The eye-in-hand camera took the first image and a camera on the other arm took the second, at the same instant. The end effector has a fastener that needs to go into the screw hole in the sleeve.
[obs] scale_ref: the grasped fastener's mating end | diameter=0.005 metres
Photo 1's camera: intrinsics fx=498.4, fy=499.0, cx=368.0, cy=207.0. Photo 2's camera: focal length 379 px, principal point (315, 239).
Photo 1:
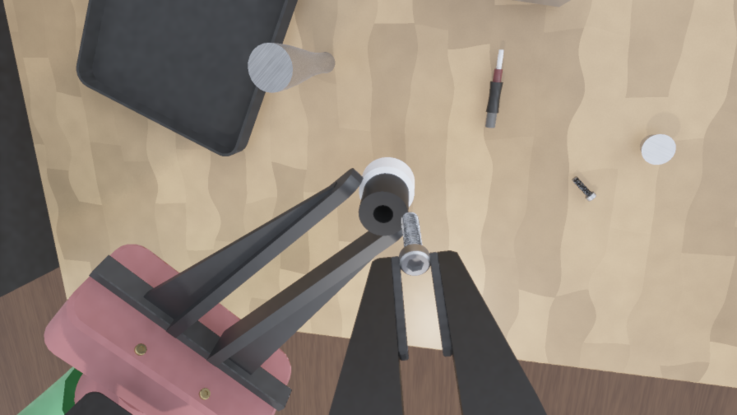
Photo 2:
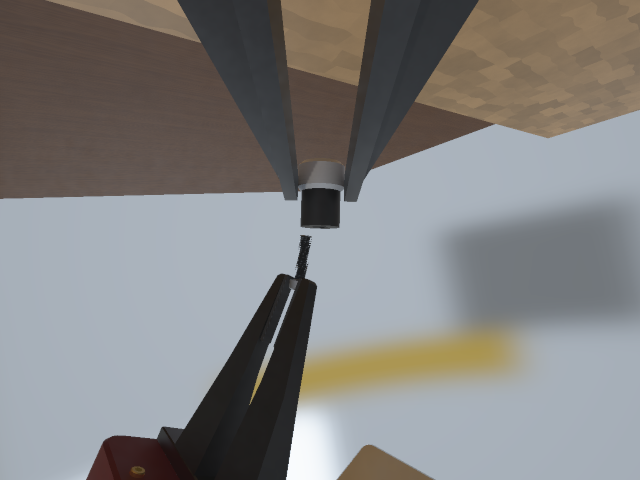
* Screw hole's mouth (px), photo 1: (383, 214)
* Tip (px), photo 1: (409, 218)
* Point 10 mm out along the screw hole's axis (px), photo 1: (380, 231)
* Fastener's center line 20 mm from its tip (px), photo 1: (414, 262)
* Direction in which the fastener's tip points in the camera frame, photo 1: [0.01, -0.52, 0.85]
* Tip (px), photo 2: (306, 235)
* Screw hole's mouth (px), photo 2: (320, 227)
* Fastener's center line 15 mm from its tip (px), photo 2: (300, 274)
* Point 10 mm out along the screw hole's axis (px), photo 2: (319, 254)
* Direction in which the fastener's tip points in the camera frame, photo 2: [0.14, -0.99, 0.05]
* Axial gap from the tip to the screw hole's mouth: 3 mm
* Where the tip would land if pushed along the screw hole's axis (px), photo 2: (306, 228)
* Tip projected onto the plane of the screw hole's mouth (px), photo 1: (410, 214)
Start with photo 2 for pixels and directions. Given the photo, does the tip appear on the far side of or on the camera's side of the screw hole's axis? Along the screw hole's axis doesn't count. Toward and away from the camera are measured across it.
Far side
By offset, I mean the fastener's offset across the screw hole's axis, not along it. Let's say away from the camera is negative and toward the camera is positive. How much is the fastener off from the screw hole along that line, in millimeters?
-6 mm
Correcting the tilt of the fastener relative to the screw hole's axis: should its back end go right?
Yes
